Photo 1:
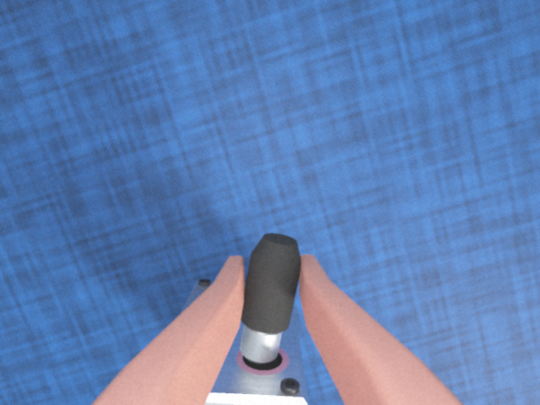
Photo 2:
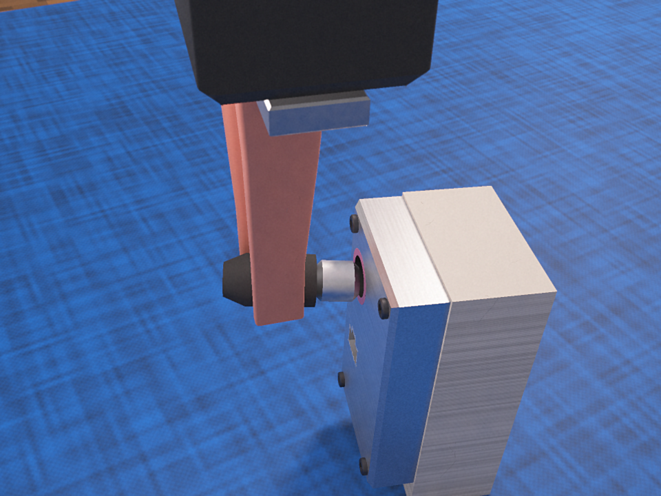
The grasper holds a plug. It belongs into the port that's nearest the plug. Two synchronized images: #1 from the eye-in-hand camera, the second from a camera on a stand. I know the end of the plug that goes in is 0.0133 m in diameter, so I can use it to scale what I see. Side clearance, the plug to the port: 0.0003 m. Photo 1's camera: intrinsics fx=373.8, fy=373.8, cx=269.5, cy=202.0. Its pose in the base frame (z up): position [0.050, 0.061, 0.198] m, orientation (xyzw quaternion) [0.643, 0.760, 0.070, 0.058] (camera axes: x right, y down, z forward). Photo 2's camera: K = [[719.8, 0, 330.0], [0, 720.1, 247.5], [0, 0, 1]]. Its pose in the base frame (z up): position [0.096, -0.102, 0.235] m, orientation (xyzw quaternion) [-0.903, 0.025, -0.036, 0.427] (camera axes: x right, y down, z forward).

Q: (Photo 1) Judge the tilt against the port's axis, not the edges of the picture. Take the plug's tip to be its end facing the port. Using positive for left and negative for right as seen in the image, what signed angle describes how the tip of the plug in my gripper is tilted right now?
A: 7°
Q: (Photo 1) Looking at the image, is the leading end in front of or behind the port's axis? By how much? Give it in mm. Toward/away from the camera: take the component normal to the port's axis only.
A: 0.5 mm behind
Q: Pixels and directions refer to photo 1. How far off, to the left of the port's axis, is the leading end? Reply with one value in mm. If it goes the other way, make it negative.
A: 1.7
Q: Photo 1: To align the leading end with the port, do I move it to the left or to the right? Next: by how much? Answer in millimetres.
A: 1.7 mm right
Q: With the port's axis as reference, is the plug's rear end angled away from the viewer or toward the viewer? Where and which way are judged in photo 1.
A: Toward
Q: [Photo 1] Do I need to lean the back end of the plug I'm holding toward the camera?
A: No.
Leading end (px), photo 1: (257, 355)
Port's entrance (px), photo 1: (262, 358)
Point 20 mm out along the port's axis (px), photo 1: (265, 304)
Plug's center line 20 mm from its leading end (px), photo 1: (267, 303)
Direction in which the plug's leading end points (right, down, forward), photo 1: [-0.17, 0.96, 0.21]
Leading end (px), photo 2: (358, 281)
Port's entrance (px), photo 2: (359, 276)
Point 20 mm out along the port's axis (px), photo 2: (298, 282)
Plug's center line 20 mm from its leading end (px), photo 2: (296, 280)
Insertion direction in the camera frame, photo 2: [0.98, -0.08, 0.17]
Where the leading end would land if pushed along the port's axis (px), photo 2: (360, 281)
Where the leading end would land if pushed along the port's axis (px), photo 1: (257, 357)
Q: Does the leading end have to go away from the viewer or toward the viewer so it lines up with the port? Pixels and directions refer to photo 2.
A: Away
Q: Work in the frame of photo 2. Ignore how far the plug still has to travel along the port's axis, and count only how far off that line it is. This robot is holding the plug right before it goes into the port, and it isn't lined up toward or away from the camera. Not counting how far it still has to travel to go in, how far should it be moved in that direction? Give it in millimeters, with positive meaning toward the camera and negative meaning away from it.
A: -0.9 mm
